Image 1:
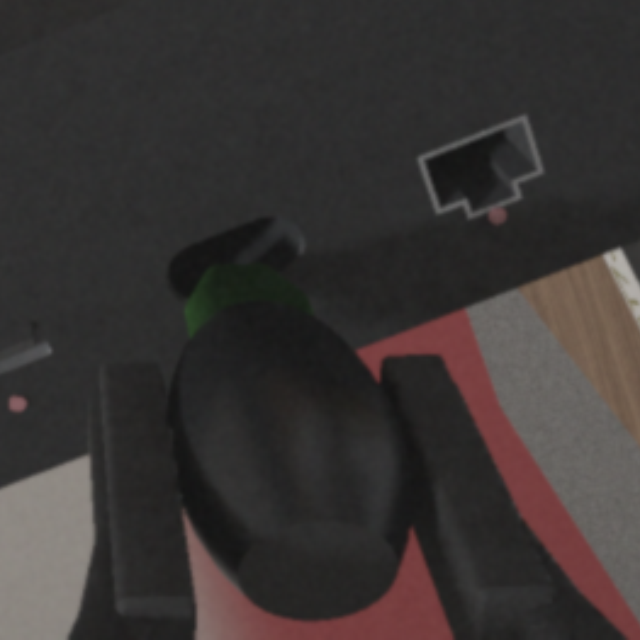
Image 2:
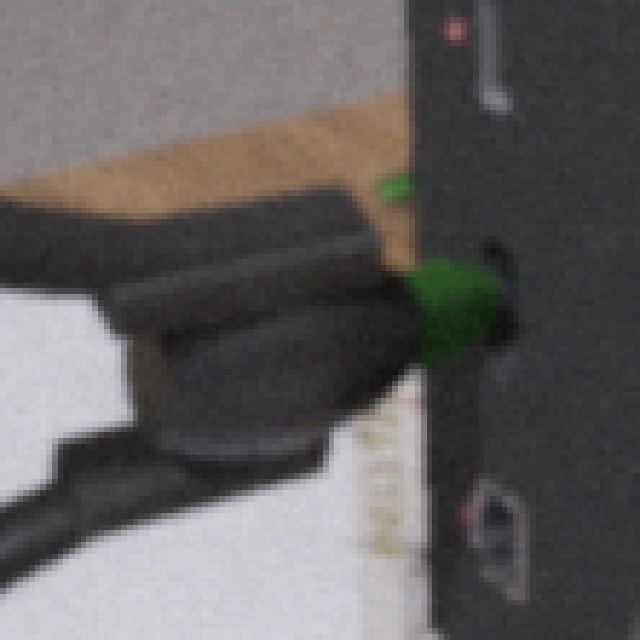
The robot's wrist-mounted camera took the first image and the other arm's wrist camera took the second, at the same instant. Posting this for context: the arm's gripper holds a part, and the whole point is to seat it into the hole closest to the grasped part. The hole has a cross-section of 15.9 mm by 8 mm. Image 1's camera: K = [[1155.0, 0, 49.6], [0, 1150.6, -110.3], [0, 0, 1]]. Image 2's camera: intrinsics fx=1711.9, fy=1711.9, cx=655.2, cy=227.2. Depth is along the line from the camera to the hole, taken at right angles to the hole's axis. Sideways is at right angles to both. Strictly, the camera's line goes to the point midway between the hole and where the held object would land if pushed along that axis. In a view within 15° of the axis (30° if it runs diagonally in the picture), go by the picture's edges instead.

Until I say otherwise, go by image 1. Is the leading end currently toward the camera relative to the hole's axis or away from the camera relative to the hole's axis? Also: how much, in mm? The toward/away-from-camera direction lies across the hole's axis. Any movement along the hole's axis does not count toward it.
Away, 1.8 mm

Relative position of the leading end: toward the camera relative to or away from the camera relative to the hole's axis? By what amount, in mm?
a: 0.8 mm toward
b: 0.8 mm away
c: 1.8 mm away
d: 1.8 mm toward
c

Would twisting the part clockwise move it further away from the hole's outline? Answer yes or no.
Yes

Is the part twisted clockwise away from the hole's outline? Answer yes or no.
Yes
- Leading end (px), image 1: (238, 276)
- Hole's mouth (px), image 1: (235, 261)
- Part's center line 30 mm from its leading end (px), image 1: (293, 481)
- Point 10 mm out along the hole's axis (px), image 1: (257, 316)
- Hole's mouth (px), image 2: (498, 310)
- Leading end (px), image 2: (486, 303)
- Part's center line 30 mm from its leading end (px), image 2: (236, 362)
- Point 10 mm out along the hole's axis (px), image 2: (419, 335)
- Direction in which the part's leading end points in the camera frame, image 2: [0.78, -0.17, 0.60]
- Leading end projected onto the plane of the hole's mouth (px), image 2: (489, 302)
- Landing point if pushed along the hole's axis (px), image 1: (238, 274)
